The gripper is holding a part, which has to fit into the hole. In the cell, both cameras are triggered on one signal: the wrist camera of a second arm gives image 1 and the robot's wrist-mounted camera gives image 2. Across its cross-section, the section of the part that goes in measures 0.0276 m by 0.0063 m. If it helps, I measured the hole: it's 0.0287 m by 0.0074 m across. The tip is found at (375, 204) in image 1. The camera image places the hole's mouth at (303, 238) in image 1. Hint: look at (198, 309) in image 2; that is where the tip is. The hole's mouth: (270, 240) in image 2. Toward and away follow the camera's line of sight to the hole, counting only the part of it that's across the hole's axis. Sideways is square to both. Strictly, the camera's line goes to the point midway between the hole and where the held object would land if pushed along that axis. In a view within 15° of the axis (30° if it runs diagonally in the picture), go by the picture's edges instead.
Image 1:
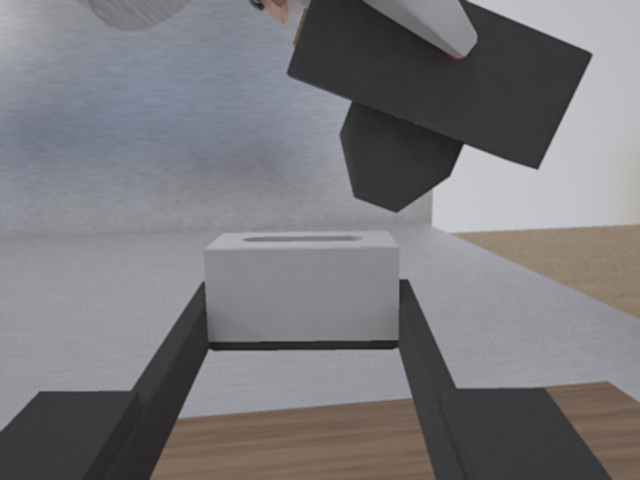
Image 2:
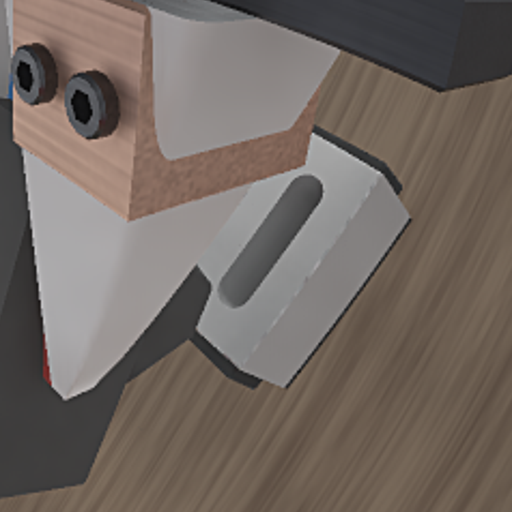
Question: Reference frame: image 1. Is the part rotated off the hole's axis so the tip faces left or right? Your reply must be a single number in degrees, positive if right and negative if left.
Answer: -21

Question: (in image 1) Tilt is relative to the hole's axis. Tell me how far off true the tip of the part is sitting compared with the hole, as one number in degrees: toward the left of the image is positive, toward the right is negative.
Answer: 21°

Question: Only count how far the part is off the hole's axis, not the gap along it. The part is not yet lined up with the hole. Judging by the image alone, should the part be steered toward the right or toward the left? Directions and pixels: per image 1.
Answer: Toward the left

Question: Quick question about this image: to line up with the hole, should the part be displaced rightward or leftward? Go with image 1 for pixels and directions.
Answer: It should be displaced leftward.

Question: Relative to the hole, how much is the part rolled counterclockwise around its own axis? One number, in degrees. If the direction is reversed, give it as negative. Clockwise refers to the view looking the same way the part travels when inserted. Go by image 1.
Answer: +2

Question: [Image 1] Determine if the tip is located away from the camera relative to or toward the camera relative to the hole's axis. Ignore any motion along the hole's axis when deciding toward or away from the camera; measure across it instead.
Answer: Away

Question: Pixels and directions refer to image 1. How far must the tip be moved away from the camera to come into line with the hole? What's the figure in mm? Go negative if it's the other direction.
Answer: -1.5

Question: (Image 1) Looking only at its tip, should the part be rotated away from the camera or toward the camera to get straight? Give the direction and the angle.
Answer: Toward the camera, 4°

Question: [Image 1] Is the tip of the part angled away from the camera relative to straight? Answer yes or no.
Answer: yes
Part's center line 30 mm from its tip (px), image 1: (425, 79)
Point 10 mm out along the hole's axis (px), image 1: (302, 196)
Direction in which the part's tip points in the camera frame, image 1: [-0.35, 0.91, 0.24]
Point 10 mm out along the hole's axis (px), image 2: (246, 221)
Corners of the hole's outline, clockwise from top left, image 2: (300, 168), (330, 187), (237, 315), (211, 292)
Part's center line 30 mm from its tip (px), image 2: (52, 312)
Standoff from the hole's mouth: 7.8 mm
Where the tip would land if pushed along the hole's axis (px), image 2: (218, 320)
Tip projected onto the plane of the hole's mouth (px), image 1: (375, 237)

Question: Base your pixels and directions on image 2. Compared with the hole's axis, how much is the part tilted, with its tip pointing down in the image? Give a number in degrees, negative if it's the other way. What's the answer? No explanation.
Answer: -21
